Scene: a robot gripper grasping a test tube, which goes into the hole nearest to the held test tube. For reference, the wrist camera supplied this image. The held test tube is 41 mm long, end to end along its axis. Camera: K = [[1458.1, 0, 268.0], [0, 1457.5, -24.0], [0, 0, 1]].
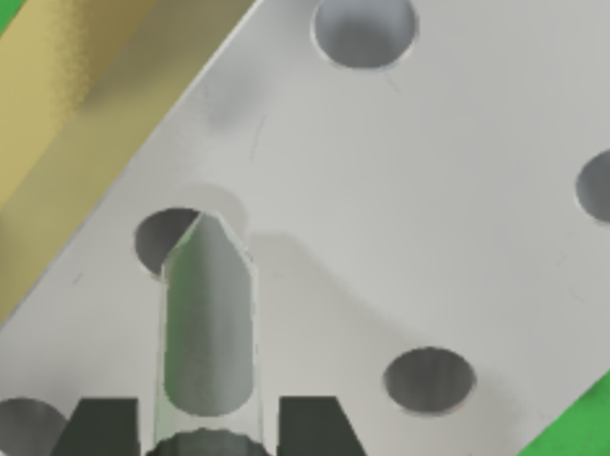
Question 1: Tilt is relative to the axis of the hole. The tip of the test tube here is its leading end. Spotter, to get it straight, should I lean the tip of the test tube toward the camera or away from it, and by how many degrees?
Away from the camera, 2°
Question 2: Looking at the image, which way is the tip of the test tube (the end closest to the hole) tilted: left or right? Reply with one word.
left
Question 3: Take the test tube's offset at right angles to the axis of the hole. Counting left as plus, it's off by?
-2.8 mm
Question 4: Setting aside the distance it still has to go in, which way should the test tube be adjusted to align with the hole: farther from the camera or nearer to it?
Farther
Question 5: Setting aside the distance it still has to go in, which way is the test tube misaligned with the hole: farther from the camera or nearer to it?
Nearer
